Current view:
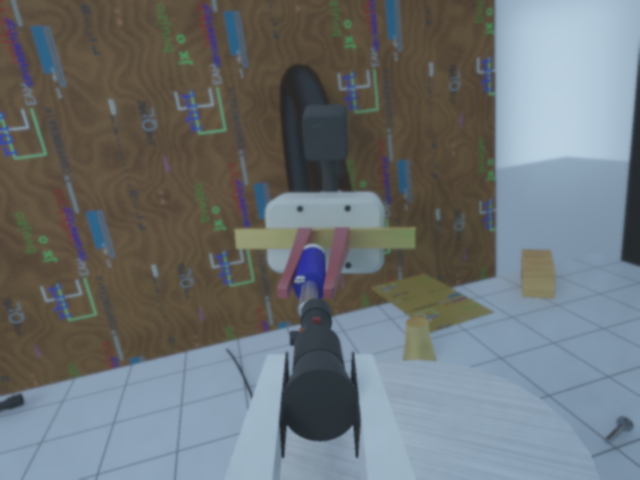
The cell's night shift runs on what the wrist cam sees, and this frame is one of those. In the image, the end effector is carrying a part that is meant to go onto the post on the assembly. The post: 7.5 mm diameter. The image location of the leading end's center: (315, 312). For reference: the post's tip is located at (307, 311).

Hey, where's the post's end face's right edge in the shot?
(313, 311)

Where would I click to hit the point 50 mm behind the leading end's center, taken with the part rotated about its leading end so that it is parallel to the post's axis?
(312, 380)

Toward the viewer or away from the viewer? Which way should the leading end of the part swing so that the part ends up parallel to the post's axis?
Toward

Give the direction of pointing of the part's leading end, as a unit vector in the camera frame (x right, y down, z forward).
[-0.03, -0.18, 0.98]

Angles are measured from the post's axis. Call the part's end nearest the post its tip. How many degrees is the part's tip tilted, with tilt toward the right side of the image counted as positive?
-2°

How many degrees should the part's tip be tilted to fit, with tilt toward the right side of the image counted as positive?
2°

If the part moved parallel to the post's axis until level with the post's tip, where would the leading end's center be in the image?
(315, 311)

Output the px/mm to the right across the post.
2.5

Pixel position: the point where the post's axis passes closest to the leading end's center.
(307, 312)

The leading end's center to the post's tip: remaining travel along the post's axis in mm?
1.0 mm

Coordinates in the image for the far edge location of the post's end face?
(307, 317)

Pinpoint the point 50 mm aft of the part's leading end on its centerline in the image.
(318, 374)
